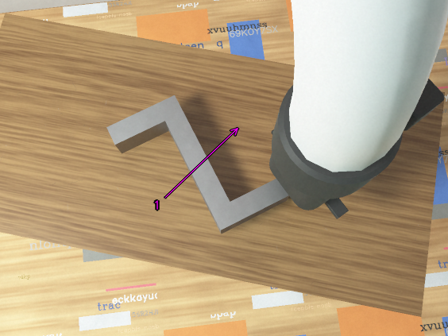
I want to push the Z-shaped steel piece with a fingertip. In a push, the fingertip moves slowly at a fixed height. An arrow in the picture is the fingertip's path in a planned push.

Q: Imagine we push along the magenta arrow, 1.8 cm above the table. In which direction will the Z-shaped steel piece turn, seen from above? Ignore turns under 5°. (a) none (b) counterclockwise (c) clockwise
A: b
